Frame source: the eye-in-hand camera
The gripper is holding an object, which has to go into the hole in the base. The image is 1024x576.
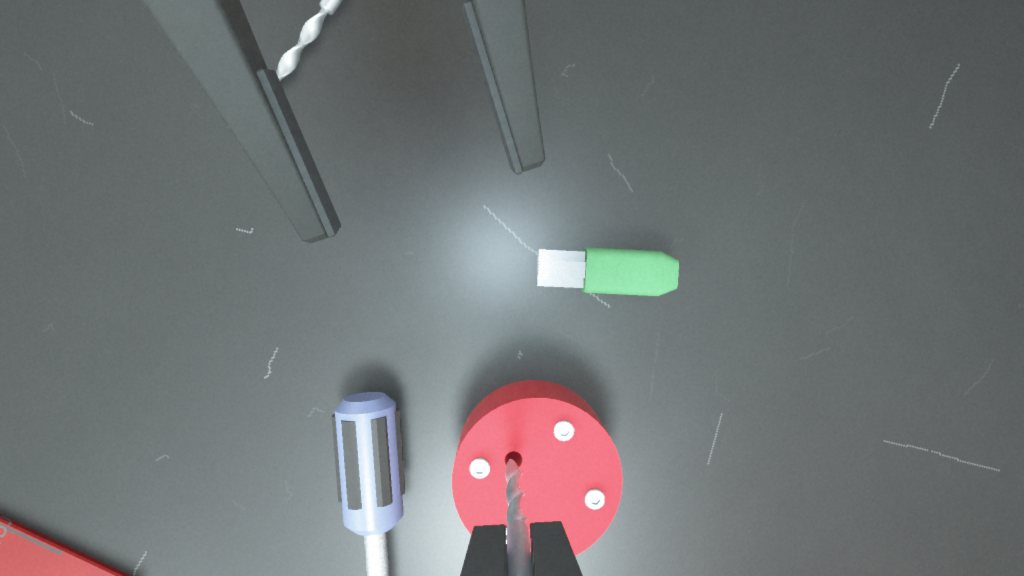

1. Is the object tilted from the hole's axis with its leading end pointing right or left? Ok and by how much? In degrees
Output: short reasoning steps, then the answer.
Leading end at (513, 466)
30 mm back along its center line: (516, 519)
If it were straight, that would be at (516, 512)
The difference has a component of 0.4 px right
At about 4.24 px/mm, that's 0.4 / 4.24 = 0.1 mm
Its back end leans asin(0.1 / 30) = 0° that way
Answer: 0°

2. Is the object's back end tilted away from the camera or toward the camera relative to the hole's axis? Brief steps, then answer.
If it were straight, the object would be seen about 20° from end-on
It's seen about 23° from end-on
Its back end leans 23 - 20 = 3° away from the camera, so its leading end points toward the camera
Answer: Away
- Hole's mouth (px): (513, 460)
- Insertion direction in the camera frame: [-0.02, -0.06, 1.00]
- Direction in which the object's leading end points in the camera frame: [-0.02, -0.11, 0.99]
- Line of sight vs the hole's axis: 20°
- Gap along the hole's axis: 5.4 mm
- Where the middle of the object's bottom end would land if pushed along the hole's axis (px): (513, 460)
